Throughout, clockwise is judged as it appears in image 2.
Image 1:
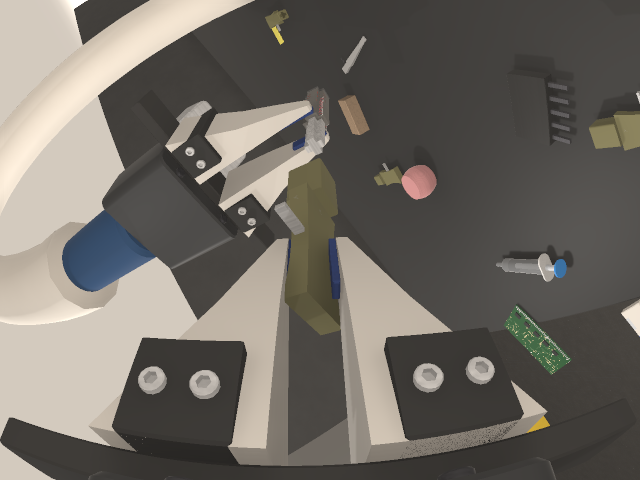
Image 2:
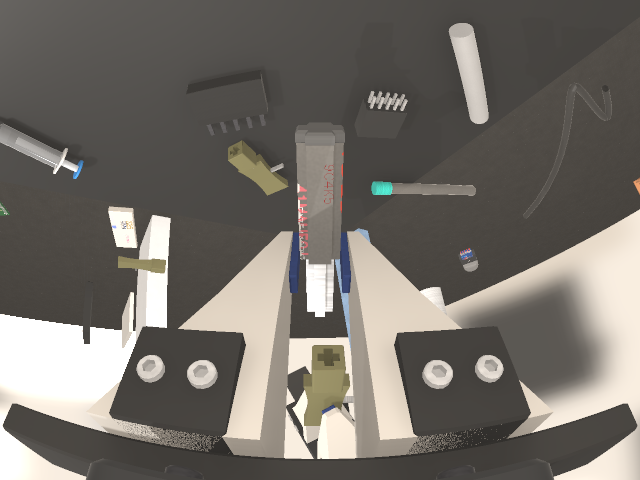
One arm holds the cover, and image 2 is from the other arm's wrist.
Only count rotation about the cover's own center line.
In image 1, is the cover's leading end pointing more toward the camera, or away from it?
away
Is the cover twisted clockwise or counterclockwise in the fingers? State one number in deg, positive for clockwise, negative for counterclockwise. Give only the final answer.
27
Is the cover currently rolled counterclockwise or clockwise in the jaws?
clockwise
